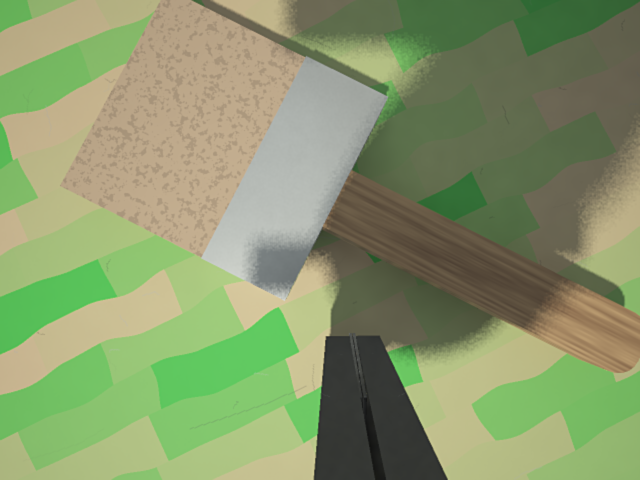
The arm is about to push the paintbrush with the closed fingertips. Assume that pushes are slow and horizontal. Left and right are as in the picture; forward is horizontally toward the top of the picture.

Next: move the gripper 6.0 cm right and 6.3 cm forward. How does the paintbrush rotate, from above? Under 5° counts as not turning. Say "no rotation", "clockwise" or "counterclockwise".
counterclockwise
